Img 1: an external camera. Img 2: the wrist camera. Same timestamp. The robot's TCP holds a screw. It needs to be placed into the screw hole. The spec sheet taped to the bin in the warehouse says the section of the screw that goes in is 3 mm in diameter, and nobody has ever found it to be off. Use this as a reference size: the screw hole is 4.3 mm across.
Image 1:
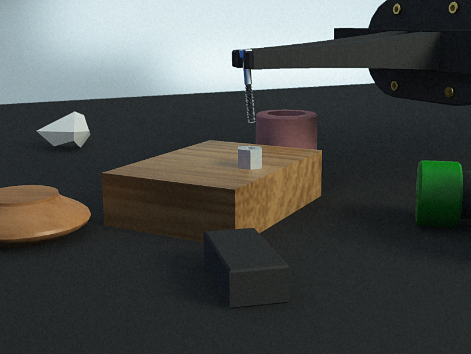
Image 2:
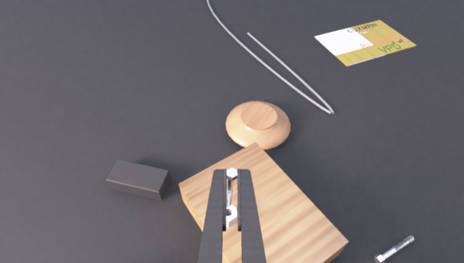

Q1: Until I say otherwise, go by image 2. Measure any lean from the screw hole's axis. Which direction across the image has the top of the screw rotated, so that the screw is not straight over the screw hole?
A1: Right
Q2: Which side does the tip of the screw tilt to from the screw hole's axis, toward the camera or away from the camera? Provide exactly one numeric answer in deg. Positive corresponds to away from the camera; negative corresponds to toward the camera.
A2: -3
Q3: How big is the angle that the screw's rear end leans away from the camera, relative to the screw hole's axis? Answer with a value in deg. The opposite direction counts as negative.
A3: 3
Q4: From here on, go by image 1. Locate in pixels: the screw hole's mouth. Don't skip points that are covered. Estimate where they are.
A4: (249, 147)
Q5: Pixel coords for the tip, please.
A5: (251, 122)
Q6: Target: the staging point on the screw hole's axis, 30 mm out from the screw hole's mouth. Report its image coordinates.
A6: (249, 68)
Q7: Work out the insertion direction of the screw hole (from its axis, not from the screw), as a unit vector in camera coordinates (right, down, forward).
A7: [0.01, 0.97, 0.22]
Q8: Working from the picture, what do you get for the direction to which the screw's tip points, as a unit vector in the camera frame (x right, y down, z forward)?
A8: [0.09, 0.98, 0.18]
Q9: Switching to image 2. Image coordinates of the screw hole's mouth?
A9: (228, 212)
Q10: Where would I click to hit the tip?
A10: (227, 205)
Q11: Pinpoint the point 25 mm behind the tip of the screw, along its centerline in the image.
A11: (231, 175)
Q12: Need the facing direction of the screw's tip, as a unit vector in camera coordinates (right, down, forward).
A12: [-0.08, 0.69, 0.72]
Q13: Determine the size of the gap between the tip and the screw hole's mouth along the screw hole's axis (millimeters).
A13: 10 mm
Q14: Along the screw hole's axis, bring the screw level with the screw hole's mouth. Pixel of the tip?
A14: (228, 213)
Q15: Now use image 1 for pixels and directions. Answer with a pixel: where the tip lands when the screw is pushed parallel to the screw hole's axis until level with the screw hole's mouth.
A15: (251, 147)
